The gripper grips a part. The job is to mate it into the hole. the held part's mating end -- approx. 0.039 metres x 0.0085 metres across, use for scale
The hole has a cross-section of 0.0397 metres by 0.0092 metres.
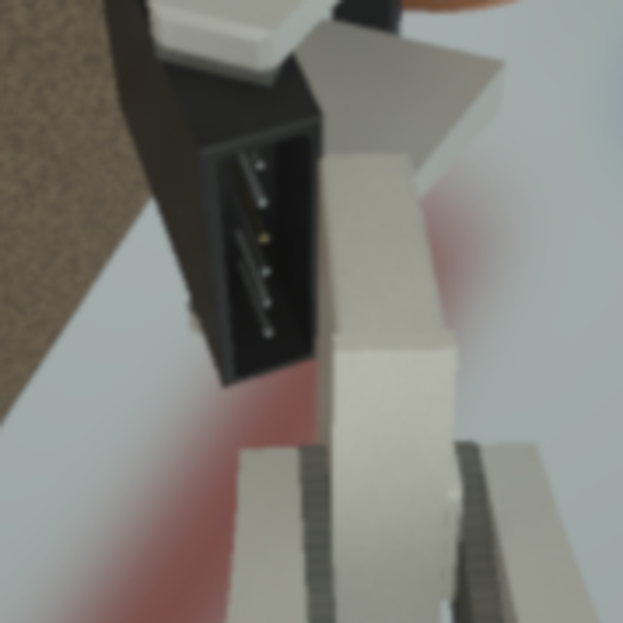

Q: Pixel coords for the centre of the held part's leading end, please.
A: (361, 324)

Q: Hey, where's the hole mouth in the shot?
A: (269, 267)

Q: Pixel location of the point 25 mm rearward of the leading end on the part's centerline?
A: (384, 518)

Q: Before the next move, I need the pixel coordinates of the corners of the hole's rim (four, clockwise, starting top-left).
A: (215, 159), (310, 131), (312, 354), (235, 380)

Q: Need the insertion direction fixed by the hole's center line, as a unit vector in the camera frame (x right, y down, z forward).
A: [-0.34, -0.68, 0.65]

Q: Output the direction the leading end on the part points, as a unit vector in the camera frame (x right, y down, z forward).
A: [-0.03, -0.45, 0.89]

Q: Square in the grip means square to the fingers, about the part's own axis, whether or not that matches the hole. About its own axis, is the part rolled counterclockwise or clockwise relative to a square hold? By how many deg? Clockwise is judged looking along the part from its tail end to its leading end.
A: 0°

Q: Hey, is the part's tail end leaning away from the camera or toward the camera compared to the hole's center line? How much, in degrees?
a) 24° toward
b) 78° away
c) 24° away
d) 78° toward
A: a

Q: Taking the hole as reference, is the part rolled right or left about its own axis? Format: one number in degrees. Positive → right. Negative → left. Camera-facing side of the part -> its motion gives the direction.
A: 5

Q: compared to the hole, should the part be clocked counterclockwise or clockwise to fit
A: counterclockwise

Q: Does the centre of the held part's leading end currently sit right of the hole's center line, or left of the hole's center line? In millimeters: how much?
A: right, 6.1 mm

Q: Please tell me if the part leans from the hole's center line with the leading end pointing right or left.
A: right

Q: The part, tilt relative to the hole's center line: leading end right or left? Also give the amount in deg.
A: right, 12°
